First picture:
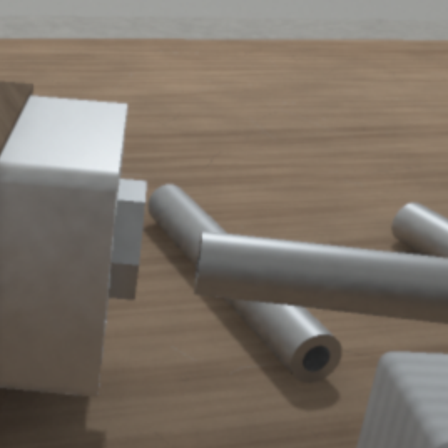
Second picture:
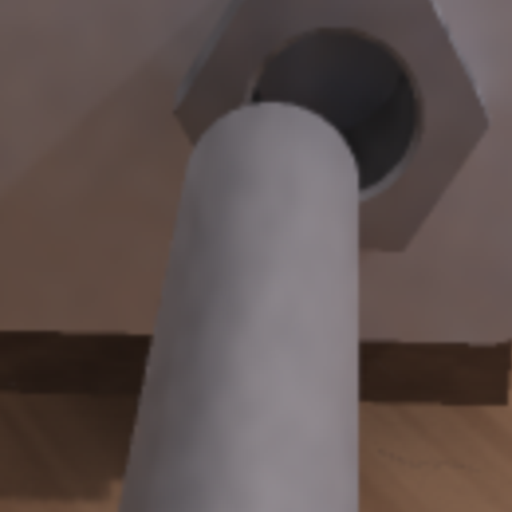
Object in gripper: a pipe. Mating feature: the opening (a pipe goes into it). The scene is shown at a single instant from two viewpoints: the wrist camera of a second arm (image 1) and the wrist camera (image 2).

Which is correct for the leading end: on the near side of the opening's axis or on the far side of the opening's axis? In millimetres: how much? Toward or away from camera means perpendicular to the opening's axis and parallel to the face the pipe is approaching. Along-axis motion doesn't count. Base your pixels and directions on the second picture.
1 mm to the far side
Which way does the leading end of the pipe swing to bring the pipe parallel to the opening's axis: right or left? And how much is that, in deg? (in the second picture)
2.6° left
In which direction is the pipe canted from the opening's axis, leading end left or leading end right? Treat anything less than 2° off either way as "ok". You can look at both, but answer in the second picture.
right
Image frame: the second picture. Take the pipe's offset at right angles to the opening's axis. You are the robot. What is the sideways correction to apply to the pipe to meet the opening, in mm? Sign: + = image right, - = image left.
+6 mm
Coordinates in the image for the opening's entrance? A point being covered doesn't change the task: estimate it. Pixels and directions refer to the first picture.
(140, 240)
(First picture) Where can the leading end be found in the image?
(198, 262)
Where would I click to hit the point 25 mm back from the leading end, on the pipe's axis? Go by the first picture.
(304, 275)
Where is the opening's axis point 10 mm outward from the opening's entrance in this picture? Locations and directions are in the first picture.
(181, 244)
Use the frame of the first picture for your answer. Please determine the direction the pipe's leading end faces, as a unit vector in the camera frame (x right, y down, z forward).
[-0.99, -0.12, 0.09]
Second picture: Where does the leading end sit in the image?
(272, 188)
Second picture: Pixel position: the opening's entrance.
(333, 118)
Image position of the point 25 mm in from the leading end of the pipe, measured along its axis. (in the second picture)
(260, 297)
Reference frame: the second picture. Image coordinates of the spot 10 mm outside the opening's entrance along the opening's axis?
(337, 153)
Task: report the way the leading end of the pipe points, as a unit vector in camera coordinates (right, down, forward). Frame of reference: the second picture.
[0.03, -0.52, 0.85]
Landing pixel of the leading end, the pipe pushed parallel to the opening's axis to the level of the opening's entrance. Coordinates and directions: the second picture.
(270, 137)
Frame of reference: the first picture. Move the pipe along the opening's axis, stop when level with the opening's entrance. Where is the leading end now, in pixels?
(139, 257)
